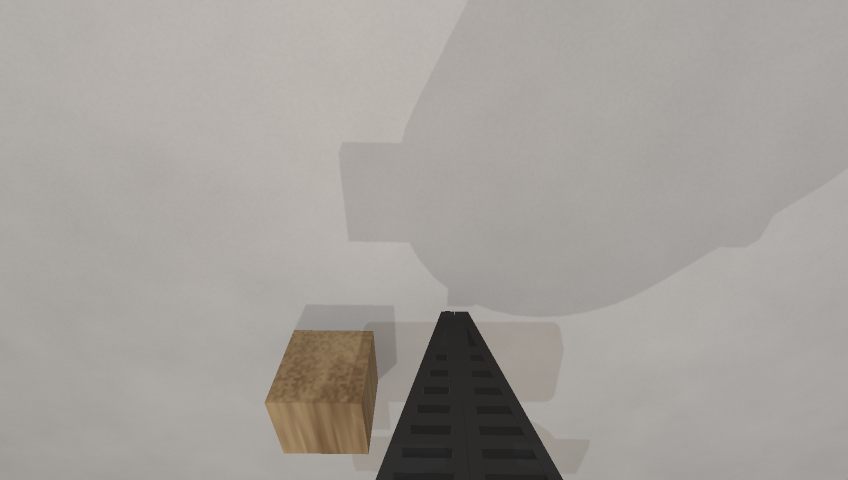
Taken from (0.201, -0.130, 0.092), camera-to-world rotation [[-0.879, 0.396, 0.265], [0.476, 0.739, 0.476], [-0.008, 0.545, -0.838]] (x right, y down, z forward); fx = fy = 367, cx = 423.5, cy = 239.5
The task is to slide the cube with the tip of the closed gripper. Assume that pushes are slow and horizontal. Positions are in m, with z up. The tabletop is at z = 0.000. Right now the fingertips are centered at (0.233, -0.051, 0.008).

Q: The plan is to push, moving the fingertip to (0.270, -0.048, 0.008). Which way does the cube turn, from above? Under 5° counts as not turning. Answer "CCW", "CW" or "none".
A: CCW
